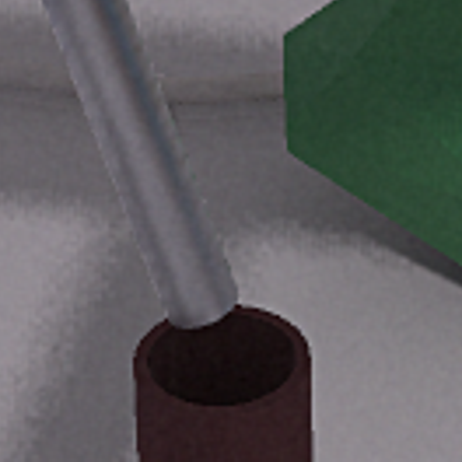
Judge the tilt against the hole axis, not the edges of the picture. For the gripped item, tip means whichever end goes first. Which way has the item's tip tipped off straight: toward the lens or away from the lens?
Toward the lens, by 5°.

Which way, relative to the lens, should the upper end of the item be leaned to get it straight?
Toward the lens

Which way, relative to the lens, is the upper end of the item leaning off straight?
Away from the lens

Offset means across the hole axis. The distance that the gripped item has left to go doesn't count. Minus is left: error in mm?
-2.3 mm

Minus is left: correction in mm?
2.3 mm

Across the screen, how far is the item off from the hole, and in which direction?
2.3 mm to the left

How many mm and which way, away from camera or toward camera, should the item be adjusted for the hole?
5.0 mm toward the camera.

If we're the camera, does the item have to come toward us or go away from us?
toward us

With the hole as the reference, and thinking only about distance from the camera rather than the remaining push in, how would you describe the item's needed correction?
Closer to the camera

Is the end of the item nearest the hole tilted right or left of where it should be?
right

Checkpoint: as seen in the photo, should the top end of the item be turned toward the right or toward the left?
right

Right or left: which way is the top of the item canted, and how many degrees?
Left, 17 degrees
